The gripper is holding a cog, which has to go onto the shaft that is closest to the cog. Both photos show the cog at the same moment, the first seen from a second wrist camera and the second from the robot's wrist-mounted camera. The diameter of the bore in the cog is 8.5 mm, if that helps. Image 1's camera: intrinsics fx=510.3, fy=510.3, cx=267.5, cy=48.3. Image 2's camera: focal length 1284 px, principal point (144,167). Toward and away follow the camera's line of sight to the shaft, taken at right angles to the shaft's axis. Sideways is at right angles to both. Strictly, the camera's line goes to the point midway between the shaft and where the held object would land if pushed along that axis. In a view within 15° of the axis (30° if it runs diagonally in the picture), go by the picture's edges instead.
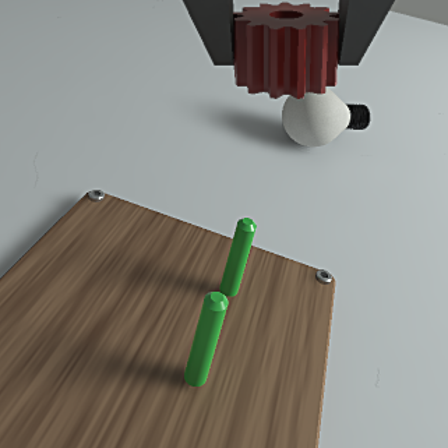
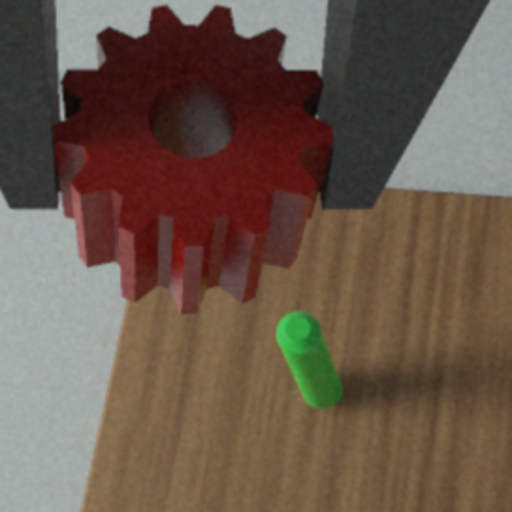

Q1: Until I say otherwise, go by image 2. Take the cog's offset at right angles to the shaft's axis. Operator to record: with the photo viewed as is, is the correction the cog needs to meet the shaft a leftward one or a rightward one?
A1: Rightward

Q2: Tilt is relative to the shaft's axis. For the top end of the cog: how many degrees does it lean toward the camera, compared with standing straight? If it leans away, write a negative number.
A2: +5.0°

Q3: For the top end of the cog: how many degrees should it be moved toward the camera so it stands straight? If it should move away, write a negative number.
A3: -5.0°

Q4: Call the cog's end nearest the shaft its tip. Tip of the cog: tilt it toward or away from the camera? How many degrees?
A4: Toward, 5.0°

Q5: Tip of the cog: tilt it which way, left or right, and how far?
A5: 13.1° to the right

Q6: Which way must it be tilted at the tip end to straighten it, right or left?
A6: right

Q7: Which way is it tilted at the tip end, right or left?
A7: left

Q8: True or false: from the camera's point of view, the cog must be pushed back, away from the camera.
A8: True
